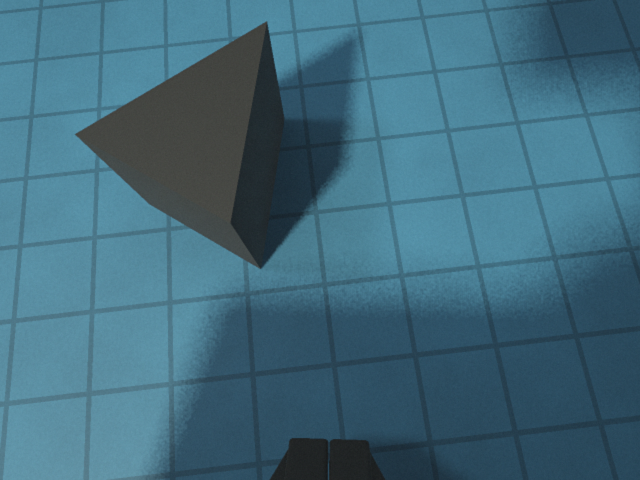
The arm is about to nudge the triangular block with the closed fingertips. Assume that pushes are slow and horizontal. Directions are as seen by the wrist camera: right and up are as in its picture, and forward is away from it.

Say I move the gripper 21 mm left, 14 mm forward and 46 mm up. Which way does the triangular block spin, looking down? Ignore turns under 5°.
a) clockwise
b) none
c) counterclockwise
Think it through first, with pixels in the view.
The push goes from (328, 450) to (243, 234).
In the view, it goes mostly up.
The center of mass is at (215, 164). Projected to the push's height, it's at (219, 171).
The push's line passes through the center of mass.
Pushing up, through the center of mass, slides it with almost no turn.
Answer: b
